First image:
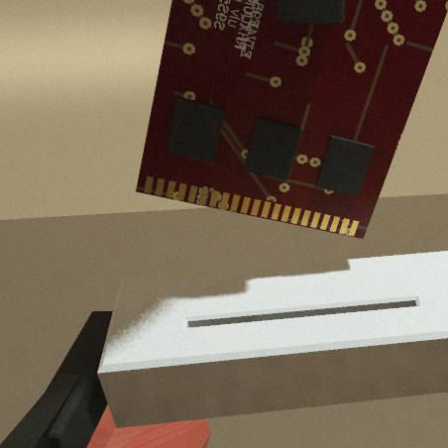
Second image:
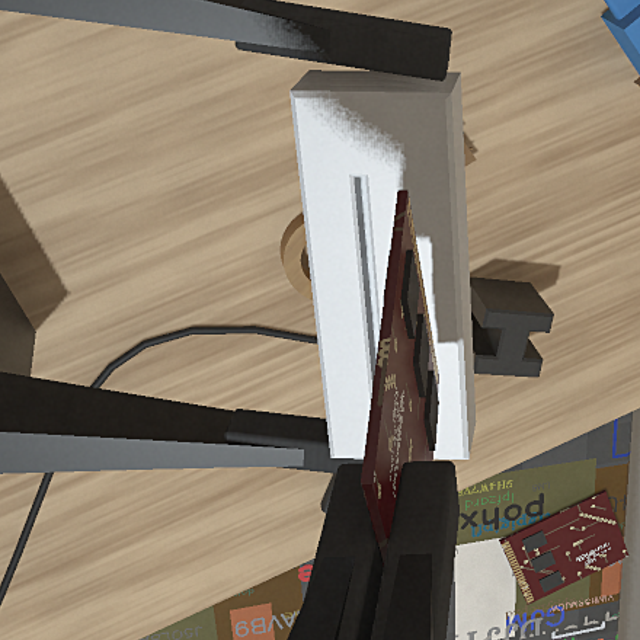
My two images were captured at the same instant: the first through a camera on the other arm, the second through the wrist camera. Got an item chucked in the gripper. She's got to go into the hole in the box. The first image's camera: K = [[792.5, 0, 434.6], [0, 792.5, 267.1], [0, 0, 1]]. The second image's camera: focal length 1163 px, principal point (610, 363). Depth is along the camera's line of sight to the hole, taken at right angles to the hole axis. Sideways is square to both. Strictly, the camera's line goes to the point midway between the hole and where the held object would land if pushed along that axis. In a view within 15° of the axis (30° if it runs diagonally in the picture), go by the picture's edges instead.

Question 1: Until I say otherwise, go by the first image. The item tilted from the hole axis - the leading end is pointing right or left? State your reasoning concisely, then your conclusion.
Leading end at (254, 215)
30 mm back along its center line: (294, 75)
If it were straight, that would be at (232, 71)
The difference has a component of 60.6 px right
At about 5.76 px/mm, that's 60.6 / 5.76 = 10.5 mm
Its rear end leans asin(10.5 / 30) = 20° that way, so its leading end points left
=> Left

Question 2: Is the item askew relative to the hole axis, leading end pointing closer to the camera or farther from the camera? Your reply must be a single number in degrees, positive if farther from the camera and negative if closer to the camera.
-1

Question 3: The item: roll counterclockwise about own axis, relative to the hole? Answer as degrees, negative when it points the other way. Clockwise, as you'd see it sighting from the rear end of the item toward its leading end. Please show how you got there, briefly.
Across its leading end, its midline runs from (137, 190) to (361, 237)
Matched to the hole, that would run from (138, 189) to (361, 238)
So it's rolled about 1° counterclockwise
=> 1

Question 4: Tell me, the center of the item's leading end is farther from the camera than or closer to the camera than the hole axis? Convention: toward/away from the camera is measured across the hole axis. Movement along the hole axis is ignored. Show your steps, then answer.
The first image: leading end at (254, 215), hole at (303, 311)
The second image: leading end at (420, 290), hole at (369, 293)
Let g be the gap along the axis, d the offset away from the first image's camera, and s the offset to the right in the first image
s ≈ -6.8 mm
In the first image it looks 20.1 mm out along the axis: 0.77 g + 0.64 d + 0.02 s = 20.1
In the second image it looks 7.7 mm across the axis (right is positive): 0.87 d + 0.5 s = 7.7
Solving: g = 15.7 mm, d = 12.8 mm
=> Farther
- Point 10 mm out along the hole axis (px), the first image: (298, 271)
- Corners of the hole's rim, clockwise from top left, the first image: (187, 318), (415, 297), (416, 304), (186, 325)
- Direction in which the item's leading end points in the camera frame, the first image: [-0.35, 0.80, 0.49]
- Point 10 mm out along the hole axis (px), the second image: (359, 316)
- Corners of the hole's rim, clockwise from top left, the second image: (353, 177), (364, 177), (383, 399), (373, 399)
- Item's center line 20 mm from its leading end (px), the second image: (411, 377)
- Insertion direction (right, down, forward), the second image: [-0.01, -0.46, 0.89]
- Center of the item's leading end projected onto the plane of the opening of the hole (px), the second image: (432, 255)
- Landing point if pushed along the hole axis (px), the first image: (264, 277)

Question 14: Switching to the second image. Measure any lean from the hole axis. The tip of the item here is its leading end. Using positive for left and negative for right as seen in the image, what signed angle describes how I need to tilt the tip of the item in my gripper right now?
-10°
